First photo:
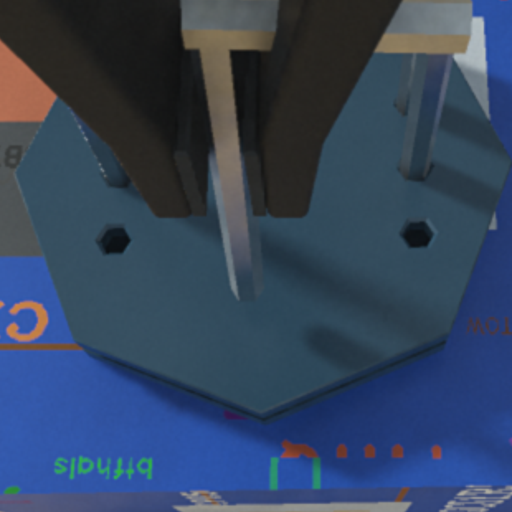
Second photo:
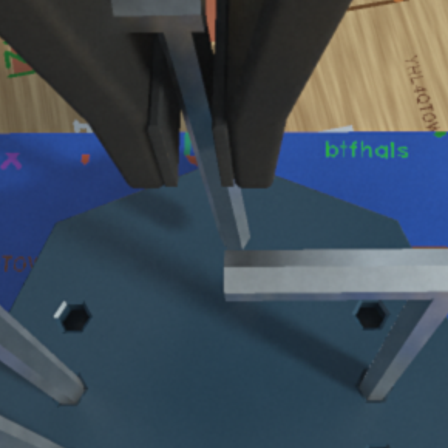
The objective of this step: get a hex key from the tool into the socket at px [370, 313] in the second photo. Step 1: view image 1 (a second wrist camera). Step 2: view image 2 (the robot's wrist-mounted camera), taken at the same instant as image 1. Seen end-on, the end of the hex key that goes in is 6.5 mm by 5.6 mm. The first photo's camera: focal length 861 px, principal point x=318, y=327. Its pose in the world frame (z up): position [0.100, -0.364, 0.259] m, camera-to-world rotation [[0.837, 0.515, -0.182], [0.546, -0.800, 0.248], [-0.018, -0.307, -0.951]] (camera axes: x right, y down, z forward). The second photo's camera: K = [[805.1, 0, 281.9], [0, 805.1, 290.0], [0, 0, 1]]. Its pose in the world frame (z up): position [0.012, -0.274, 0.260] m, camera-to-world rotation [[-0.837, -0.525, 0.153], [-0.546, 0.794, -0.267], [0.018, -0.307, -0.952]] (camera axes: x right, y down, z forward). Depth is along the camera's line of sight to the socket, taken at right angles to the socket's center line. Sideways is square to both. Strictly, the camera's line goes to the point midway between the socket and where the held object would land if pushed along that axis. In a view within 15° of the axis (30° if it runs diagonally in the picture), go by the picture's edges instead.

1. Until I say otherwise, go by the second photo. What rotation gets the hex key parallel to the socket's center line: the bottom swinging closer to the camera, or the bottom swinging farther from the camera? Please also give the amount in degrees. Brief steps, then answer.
Bottom at x=235, y=238
50 mm back along its center line: x=206, y=125
If it were straight, that would be at x=223, y=118
The difference has a component of 9.1 px closer to the camera
At about 5.79 px/mm, that's 9.1 / 5.79 = 1.6 mm
Its top leans asin(1.6 / 50) = 2° that way, so its bottom points farther from the camera
Final answer: 2° closer
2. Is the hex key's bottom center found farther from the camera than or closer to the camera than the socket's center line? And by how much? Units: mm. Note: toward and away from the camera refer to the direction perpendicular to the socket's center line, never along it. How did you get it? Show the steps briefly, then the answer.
The second photo: bottom at x=235, y=238, socket at x=370, y=313
The first photo: bottom at x=247, y=289, socket at x=114, y=239
Let g be the gap along the axis, d the offset away from the second photo's camera, and s the offset to the right in the second photo
s ≈ -31.2 mm
In the second photo it looks 3.2 mm out along the axis: 0.31 g + 0.91 d + 0.28 s = 3.2
In the first photo it looks -21.0 mm out along the axis: 0.46 g - 0.68 d + 0.57 s = -21.0
Solving: g = 8.2 mm, d = 10.3 mm
Final answer: 10.3 mm farther
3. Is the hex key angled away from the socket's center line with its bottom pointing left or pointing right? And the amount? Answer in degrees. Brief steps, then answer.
Bottom at x=235, y=238
50 mm back along its center line: x=206, y=125
If it were straight, that would be at x=223, y=118
The difference has a component of 14.8 px left
At about 6.47 px/mm, that's 14.8 / 6.47 = 2.3 mm
Its top leans asin(2.3 / 50) = 3° that way, so its bottom points right
Final answer: 3° right
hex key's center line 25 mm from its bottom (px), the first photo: x=240, y=234
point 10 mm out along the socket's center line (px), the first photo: x=102, y=219
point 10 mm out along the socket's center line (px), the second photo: x=376, y=300
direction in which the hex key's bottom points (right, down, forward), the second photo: [0.03, 0.28, 0.96]
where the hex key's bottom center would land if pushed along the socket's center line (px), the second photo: x=236, y=251
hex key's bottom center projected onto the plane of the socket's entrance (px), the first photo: x=251, y=302
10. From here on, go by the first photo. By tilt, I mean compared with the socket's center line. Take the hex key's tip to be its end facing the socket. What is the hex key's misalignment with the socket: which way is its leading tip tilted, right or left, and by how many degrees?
Left, 3 degrees
